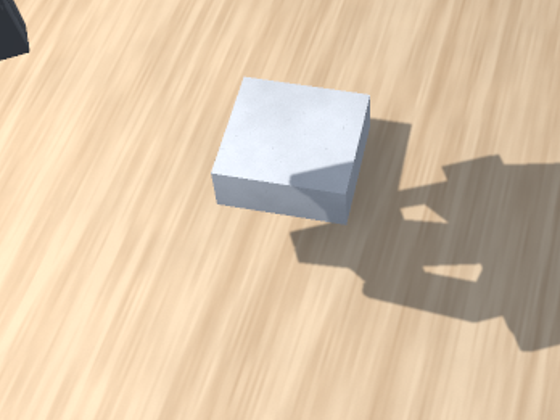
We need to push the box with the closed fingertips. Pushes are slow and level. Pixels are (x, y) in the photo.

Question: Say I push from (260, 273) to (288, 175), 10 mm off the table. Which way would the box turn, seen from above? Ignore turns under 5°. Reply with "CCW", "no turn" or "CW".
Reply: no turn
